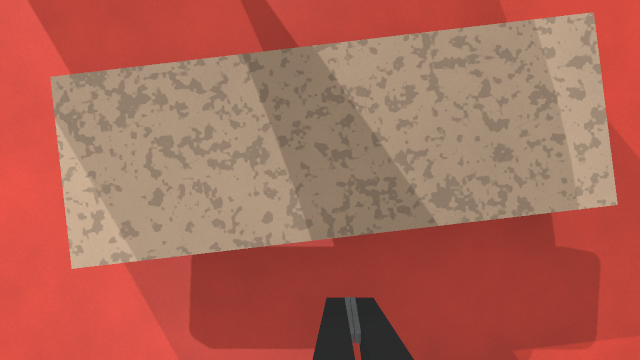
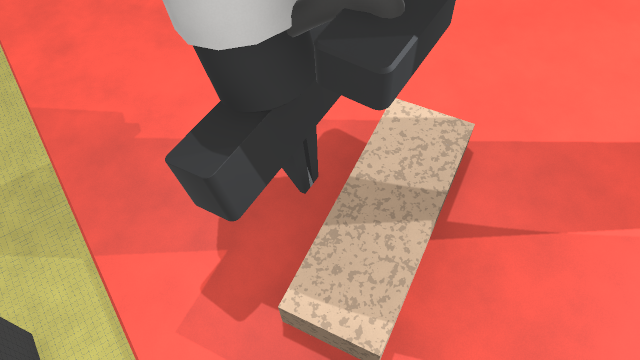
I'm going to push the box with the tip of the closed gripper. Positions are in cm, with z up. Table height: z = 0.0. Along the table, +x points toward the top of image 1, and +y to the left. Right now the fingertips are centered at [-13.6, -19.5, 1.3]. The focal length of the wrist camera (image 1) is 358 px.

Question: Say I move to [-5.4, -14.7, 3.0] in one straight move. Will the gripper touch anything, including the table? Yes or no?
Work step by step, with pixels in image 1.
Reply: Path of the gripper's tip: [349, 301] to [197, 52]
Height above the table: 1.3 cm to 3.0 cm
After 2.5 cm, a finger hits the box at [289, 239].
Answer: Yes

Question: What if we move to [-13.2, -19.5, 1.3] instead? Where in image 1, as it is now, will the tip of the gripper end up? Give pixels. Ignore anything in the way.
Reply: [349, 289]

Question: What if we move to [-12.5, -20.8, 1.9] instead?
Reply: [388, 272]
